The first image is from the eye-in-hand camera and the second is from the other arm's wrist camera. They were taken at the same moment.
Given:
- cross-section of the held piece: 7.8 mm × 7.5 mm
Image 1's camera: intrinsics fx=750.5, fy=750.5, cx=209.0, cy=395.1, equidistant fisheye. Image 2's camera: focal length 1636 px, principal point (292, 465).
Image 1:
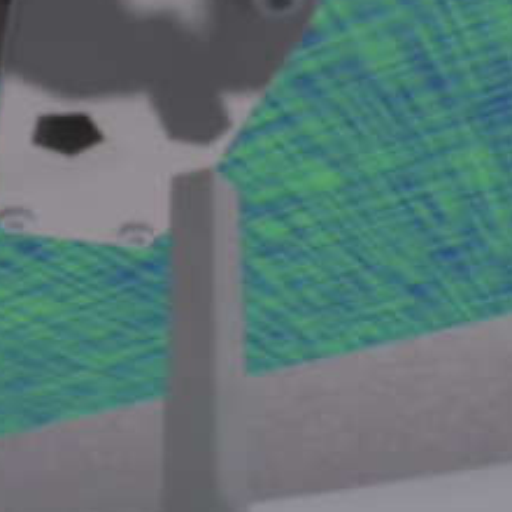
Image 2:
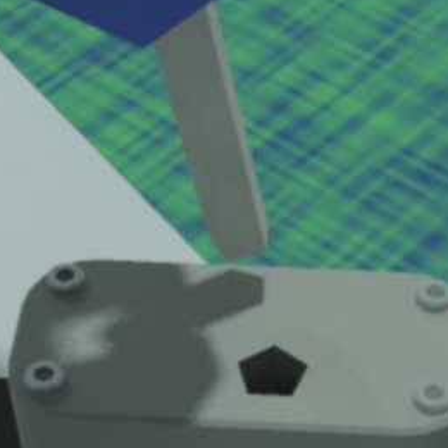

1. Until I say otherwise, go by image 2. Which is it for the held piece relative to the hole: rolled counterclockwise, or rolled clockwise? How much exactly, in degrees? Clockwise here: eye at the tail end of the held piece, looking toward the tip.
Counterclockwise, 20°
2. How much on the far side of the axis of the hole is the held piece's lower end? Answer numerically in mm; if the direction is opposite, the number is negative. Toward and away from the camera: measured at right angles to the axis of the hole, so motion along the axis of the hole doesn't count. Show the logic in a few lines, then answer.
Image 2: tip at (241, 239), hole at (272, 372)
Image 1: tip at (201, 190), hole at (66, 134)
Let g be the gap along the axis, d the offset away from image 2's camera, and s the offset to the right in image 2
s ≈ -3.5 mm
In image 2 it looks 17.2 mm out along the axis: 0.67 g + 0.74 d + 0.01 s = 17.2
In image 1 it looks 15.5 mm across the axis (right is positive): 1.0 d - 0.05 s = 15.5
Solving: g = 8.8 mm, d = 15.3 mm
Final answer: 15.3
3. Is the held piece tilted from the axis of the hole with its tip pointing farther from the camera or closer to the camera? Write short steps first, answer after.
If it were straight, the held piece would be seen about 47° from end-on
It's seen about 44° from end-on
Its tail end leans 47 - 44 = 3° closer to the camera, so its tip points farther from the camera
Final answer: Farther
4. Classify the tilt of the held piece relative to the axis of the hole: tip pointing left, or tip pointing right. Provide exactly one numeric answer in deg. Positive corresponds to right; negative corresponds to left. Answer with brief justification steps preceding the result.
Tip at (241, 239)
30 mm back along its center line: (194, 62)
If it were straight, that would be at (234, 47)
The difference has a component of 40.2 px left
At about 8.72 px/mm, that's 40.2 / 8.72 = 4.6 mm
Its tail end leans asin(4.6 / 30) = 9° that way, so its tip points right
Final answer: 9
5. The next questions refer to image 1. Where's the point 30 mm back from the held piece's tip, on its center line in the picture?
(201, 435)
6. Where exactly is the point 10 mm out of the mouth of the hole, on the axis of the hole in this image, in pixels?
(61, 204)
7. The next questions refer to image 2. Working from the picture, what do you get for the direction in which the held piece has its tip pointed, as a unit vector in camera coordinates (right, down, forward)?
[0.15, 0.56, 0.81]
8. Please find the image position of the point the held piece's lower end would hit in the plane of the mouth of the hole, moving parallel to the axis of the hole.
(243, 287)
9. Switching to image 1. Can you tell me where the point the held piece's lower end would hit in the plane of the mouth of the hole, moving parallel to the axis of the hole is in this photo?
(199, 130)
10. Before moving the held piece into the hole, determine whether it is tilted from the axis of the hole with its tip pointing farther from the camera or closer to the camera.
Farther
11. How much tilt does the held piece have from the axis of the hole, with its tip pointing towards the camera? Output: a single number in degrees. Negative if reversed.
-9
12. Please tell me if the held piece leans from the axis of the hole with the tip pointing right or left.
Right
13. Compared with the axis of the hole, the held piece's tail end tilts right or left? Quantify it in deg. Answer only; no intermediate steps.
Left, 3°
